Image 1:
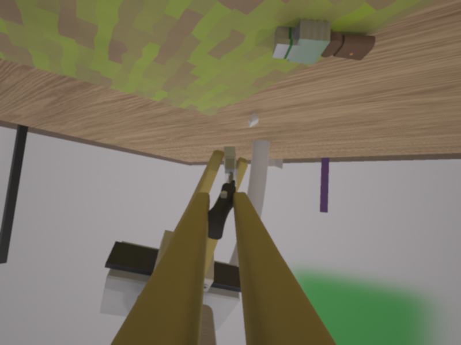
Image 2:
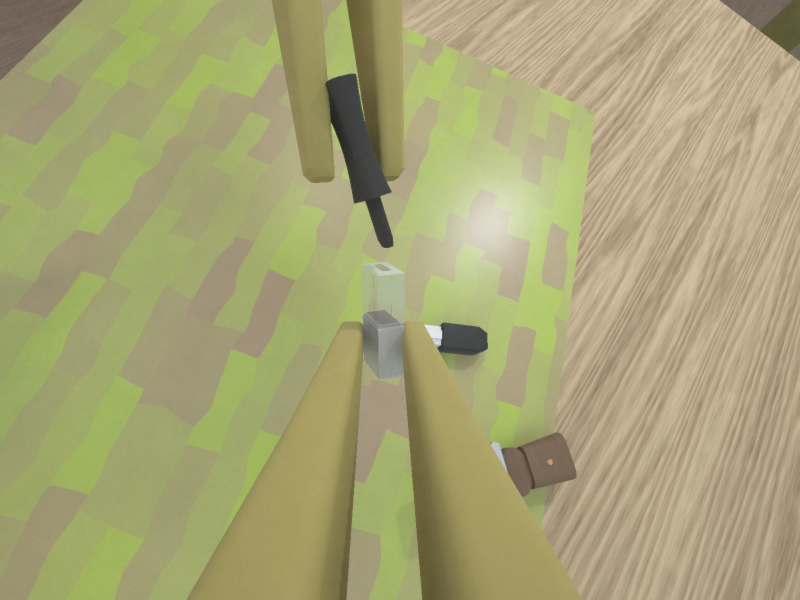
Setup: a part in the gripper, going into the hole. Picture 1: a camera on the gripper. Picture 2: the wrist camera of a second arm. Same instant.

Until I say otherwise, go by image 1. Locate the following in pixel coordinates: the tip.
(233, 184)
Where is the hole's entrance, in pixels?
(230, 178)
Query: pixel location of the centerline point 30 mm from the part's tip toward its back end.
(219, 215)
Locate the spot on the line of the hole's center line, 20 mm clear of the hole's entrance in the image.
(232, 200)
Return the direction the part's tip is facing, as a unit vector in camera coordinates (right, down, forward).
[0.22, -0.39, 0.89]
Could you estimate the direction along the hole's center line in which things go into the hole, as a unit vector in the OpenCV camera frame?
[-0.04, -0.53, 0.84]
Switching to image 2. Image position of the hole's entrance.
(381, 267)
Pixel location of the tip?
(387, 246)
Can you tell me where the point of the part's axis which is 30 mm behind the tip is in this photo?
(348, 121)
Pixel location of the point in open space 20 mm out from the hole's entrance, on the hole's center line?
(380, 184)
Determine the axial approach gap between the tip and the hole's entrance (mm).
5.2 mm
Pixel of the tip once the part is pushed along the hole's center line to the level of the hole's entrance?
(387, 267)
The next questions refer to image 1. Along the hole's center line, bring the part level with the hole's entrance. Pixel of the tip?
(233, 179)
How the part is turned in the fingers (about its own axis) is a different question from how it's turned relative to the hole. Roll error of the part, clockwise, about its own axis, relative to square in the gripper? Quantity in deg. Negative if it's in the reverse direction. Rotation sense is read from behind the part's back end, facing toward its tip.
1
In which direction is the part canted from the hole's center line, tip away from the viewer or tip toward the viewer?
away
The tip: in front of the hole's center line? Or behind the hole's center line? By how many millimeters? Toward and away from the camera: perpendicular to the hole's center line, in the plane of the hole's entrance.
behind, 0.7 mm
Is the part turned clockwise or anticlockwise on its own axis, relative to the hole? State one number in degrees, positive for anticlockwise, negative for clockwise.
0
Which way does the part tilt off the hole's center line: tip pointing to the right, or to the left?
right
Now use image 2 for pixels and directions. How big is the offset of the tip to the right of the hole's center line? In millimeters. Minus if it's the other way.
1.5
